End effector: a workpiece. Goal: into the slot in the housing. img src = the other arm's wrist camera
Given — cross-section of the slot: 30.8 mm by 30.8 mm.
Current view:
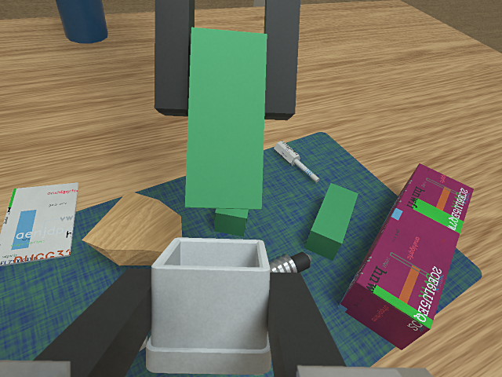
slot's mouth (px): (215, 251)
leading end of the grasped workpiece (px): (222, 207)
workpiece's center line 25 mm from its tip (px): (224, 145)
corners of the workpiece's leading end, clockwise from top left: (184, 207), (190, 205), (252, 207), (261, 209)
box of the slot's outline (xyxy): [162, 239, 260, 266]
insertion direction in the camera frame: [-0.04, 0.99, 0.10]
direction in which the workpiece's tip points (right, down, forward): [-0.03, 1.00, -0.03]
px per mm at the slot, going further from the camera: 0.8
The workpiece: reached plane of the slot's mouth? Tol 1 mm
no
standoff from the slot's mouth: 14 mm
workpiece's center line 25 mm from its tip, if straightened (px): (224, 144)
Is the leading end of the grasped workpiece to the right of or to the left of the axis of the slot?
right
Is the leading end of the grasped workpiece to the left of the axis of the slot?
no
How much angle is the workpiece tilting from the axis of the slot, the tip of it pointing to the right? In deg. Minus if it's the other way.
0
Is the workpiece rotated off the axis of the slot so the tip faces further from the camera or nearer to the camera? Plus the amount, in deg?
7 deg nearer
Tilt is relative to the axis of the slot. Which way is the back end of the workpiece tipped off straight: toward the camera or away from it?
The back end is tipped away from the camera.
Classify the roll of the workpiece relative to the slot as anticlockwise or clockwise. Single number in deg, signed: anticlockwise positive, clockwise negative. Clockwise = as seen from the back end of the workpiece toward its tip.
5
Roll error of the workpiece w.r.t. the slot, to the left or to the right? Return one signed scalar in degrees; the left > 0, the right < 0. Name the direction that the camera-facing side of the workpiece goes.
-5
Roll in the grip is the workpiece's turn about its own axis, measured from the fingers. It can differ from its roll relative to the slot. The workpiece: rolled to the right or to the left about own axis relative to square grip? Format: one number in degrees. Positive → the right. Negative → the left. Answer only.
5
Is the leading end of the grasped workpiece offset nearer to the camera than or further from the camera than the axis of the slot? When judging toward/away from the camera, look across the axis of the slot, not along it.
further
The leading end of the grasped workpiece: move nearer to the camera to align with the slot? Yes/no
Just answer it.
yes
